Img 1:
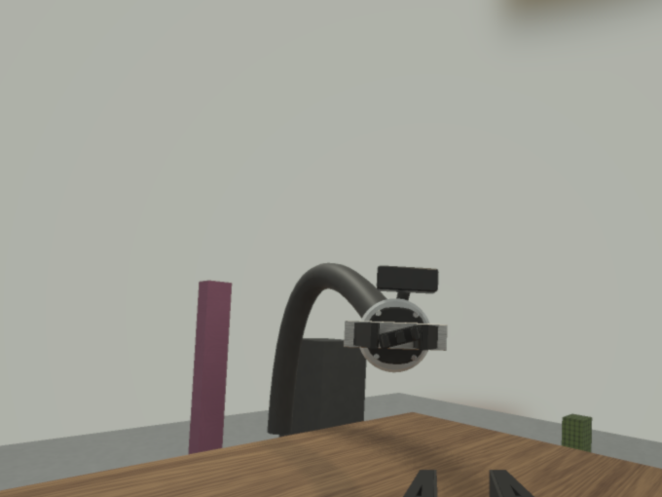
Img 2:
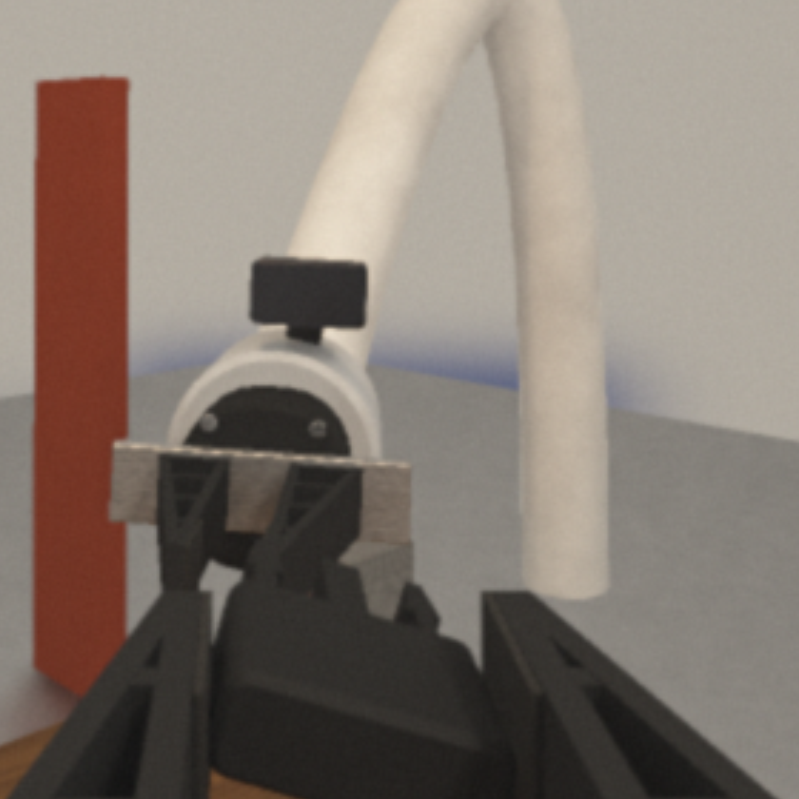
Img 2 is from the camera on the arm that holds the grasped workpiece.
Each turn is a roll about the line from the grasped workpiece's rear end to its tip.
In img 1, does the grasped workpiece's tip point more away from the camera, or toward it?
Toward
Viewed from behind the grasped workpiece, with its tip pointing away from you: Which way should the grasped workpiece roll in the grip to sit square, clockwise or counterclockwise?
Counterclockwise
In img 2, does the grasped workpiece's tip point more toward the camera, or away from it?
Away
